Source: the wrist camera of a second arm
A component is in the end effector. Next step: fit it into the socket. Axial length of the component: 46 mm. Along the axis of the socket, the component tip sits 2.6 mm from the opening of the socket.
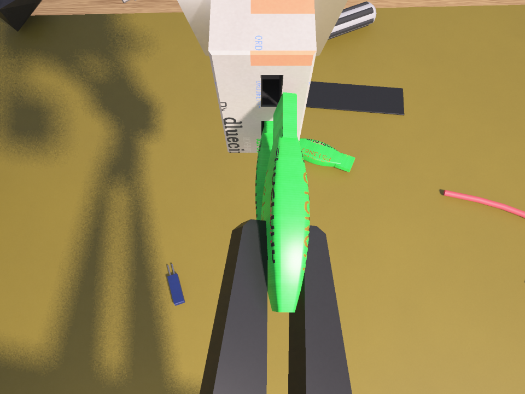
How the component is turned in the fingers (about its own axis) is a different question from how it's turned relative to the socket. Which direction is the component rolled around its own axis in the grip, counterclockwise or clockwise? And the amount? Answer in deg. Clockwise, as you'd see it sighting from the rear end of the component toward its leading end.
15° counterclockwise
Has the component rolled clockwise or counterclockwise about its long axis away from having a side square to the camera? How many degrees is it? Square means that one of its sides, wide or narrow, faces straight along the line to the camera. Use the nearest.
12° clockwise
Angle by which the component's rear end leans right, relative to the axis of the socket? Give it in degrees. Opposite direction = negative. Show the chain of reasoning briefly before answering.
Leading end at (284, 104)
30 mm back along its center line: (283, 233)
If it were straight, that would be at (286, 231)
The difference has a component of 3.3 px left
At about 4.79 px/mm, that's 3.3 / 4.79 = 0.7 mm
Its rear end leans asin(0.7 / 30) = 1° that way, so its leading end points right
=> -1
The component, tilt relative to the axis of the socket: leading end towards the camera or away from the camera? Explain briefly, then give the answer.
If it were straight, the component would be seen about 59° from end-on
It's seen about 63° from end-on
Its rear end leans 63 - 59 = 4° away from the camera, so its leading end points towards the camera
=> towards
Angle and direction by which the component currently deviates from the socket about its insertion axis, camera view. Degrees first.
10° clockwise
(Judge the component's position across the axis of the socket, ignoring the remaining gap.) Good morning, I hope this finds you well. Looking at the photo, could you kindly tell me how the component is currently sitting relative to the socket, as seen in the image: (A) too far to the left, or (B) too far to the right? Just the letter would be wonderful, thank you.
B
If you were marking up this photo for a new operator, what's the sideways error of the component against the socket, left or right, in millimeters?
Right, 2.9 mm
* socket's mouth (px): (271, 91)
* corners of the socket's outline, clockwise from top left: (262, 75), (282, 75), (279, 105), (262, 105)
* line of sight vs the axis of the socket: 57°
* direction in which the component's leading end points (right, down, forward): [0.02, -0.97, 0.24]
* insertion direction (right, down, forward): [0.00, -0.95, 0.32]
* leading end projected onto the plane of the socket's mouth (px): (284, 94)
